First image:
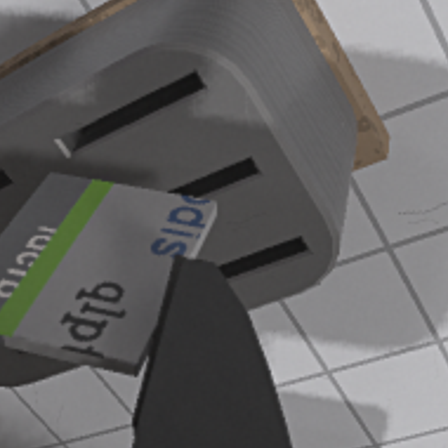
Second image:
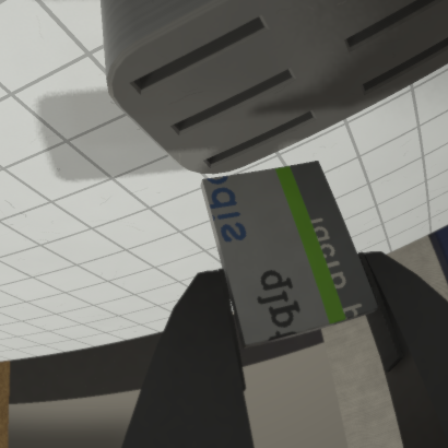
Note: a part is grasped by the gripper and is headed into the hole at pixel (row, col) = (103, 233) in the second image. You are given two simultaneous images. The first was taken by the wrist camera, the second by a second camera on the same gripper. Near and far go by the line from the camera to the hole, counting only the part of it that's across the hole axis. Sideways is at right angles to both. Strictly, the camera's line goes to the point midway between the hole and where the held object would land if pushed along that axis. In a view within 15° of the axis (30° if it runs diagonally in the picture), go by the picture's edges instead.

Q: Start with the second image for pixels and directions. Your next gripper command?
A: Swing the part's tail end 3° left and 2° toward the camera, pivoting on its leading end. Roll it 34° counterclockwise, as seen from its tail end. Shift the part 1.4 mm left and 8.6 mm toward the camera. Then slide it straight in.
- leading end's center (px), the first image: (132, 192)
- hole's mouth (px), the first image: (183, 196)
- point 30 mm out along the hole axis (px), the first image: (126, 329)
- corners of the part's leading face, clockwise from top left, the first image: (51, 171), (217, 201), (217, 214), (52, 184)
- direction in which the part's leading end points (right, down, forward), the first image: [0.21, -0.63, 0.75]
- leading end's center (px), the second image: (261, 172)
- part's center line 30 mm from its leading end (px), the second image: (310, 319)
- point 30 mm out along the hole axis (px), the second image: (272, 243)
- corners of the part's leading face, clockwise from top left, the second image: (201, 178), (318, 159), (314, 165), (200, 184)
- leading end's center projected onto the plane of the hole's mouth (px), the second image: (247, 126)
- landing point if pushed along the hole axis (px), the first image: (154, 149)
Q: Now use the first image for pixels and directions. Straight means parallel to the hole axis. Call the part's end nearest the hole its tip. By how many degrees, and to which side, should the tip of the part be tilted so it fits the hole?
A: 4° to the left
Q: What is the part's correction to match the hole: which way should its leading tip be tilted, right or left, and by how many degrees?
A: Left, 4 degrees
